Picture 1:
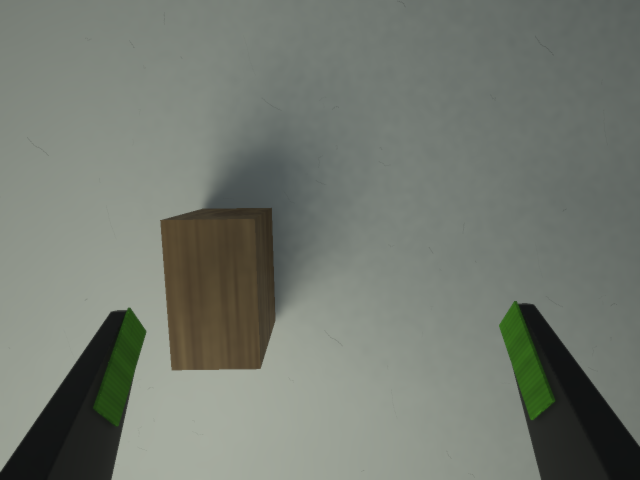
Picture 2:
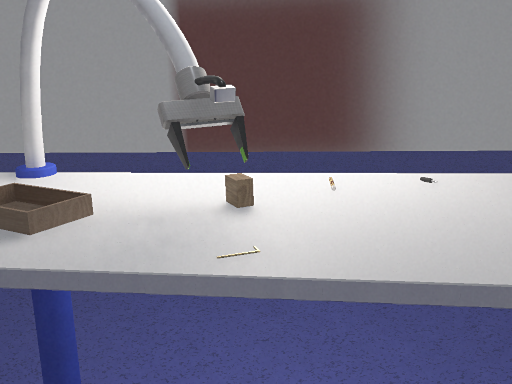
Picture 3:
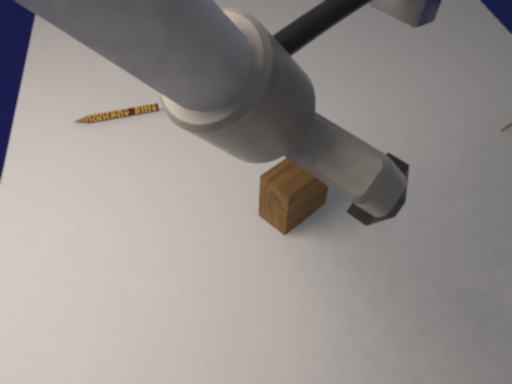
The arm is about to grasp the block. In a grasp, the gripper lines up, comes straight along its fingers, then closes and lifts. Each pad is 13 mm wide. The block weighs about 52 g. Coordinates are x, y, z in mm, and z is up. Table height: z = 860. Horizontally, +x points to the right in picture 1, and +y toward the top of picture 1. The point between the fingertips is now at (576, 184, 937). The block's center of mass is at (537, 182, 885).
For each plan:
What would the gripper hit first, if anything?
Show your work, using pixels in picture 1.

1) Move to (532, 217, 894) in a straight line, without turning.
Path of the gripper's tip: (322, 316) to (207, 194)
Height above the table: 77 mm to 34 mm
Nothing is in the way.
Answer: Nothing
